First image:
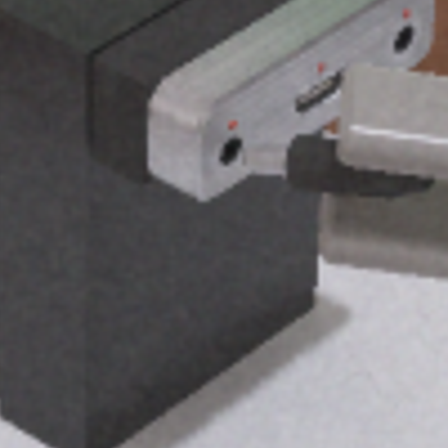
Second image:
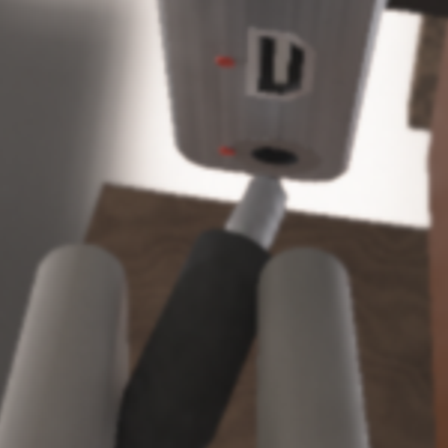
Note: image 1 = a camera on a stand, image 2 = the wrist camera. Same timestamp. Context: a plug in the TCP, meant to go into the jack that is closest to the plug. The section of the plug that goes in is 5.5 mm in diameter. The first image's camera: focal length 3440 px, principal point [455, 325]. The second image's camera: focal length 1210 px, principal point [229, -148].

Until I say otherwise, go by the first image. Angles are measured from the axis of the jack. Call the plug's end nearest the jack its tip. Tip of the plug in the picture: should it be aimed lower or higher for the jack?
higher
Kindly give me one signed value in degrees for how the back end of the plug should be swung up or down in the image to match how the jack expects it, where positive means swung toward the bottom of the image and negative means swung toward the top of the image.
+21°
